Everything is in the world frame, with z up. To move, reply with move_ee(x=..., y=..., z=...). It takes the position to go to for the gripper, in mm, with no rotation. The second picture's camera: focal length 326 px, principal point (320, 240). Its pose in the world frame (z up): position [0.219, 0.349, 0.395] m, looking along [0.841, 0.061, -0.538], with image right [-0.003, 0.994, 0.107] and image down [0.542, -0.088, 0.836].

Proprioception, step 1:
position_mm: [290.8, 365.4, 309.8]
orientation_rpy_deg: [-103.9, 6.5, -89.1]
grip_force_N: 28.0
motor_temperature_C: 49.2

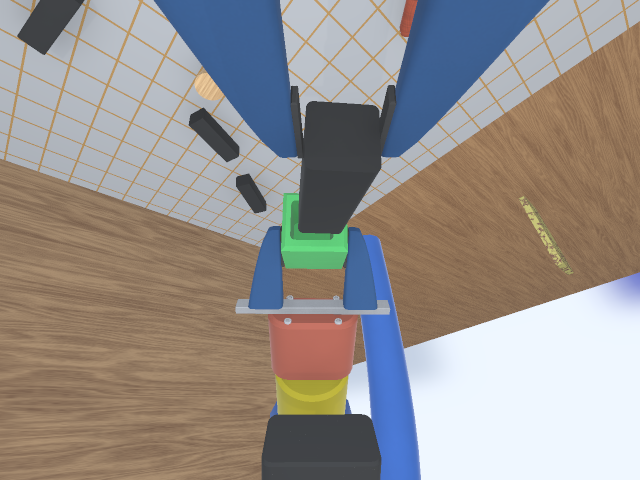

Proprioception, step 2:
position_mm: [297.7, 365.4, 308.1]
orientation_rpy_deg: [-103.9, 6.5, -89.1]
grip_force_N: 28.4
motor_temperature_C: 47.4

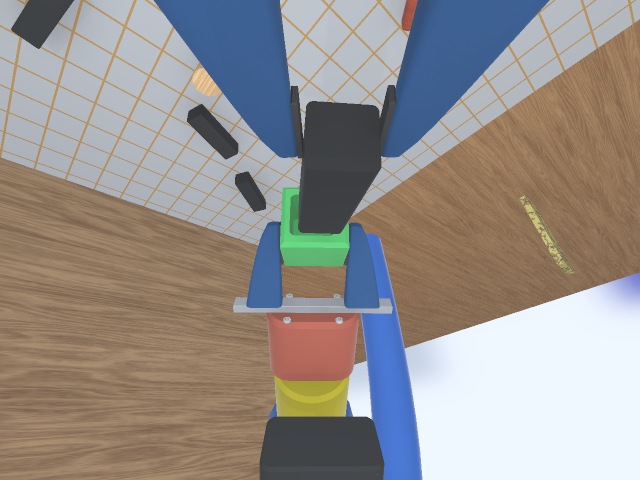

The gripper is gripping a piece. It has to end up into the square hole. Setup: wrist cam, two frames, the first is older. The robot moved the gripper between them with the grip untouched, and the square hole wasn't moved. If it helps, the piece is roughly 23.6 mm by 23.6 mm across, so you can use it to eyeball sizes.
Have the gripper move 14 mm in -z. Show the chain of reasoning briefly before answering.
Now at [297.7, 365.4, 308.1]
Move by [0.0, 0.0, -14.0]
x: 297.7 + 0.0 = 297.7
y: 365.4 + 0.0 = 365.4
z: 308.1 - 14.0 = 294.1
=> move_ee(x=297.7, y=365.4, z=294.1)
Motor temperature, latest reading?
47.4 C
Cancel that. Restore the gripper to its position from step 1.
move_ee(x=290.8, y=365.4, z=309.8)
